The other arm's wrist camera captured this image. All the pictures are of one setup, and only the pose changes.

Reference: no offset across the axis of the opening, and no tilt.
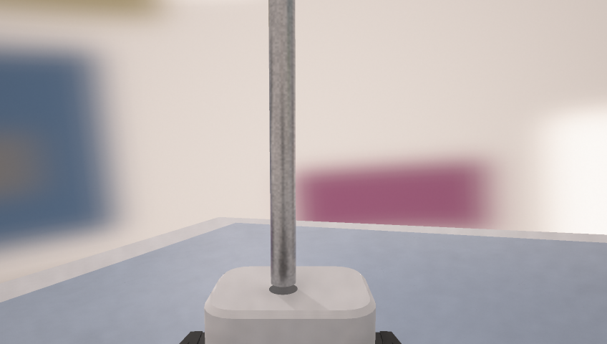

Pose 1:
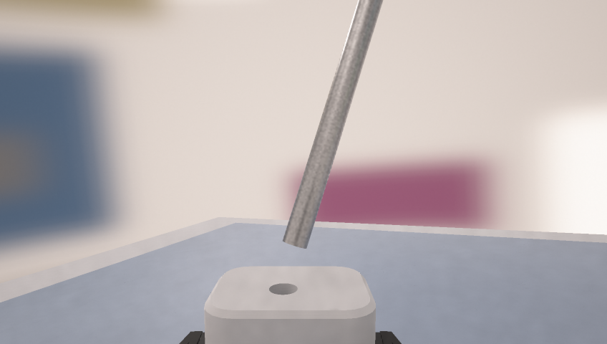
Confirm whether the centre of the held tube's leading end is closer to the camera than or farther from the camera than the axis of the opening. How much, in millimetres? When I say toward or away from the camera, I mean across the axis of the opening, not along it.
0 mm
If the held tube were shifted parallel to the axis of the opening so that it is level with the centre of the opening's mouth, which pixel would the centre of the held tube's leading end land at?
[294, 289]

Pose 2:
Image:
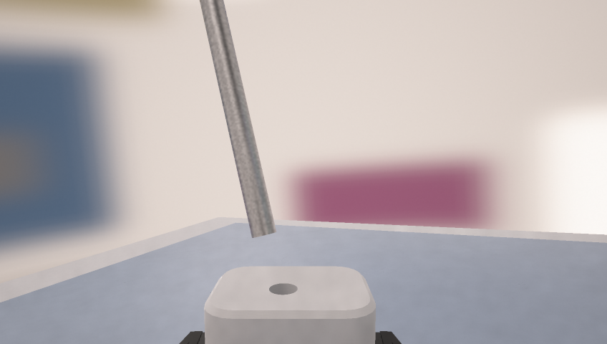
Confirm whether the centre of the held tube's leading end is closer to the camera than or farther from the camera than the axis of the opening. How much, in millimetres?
2 mm farther
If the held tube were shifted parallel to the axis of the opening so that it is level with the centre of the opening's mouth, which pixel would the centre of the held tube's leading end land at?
[264, 286]

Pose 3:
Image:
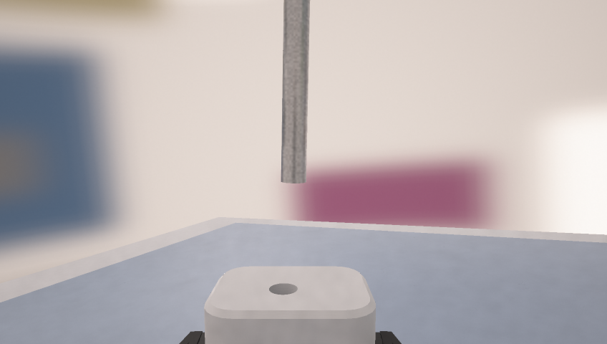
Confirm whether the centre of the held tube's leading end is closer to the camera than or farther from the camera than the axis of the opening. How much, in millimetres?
2 mm farther
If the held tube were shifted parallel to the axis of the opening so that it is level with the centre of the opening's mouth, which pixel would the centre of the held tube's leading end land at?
[293, 285]

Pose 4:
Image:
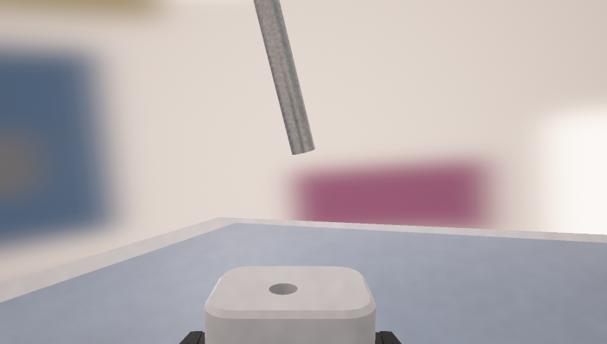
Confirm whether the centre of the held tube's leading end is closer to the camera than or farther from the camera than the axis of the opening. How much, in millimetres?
8 mm farther
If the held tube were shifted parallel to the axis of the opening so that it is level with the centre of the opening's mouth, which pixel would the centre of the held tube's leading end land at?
[303, 277]

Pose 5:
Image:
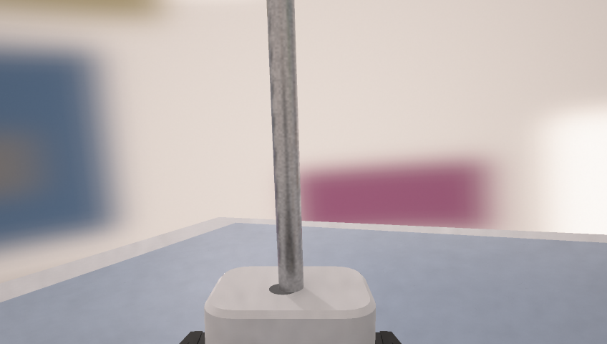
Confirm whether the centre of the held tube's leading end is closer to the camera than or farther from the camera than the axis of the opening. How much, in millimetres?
0 mm
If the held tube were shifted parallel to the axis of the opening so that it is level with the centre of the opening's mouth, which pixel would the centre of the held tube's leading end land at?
[291, 288]

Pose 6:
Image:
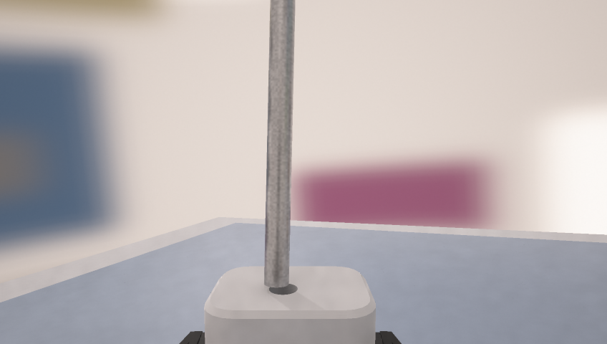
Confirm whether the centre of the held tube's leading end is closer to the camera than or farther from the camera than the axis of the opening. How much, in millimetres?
1 mm farther
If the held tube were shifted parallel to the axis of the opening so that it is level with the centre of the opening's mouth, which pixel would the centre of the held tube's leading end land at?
[276, 288]

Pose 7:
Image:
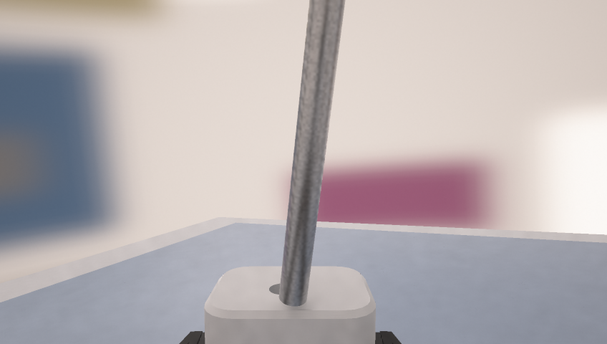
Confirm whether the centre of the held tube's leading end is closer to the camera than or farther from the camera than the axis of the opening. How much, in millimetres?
11 mm closer
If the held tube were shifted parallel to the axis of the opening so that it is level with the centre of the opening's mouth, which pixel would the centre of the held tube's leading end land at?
[292, 307]
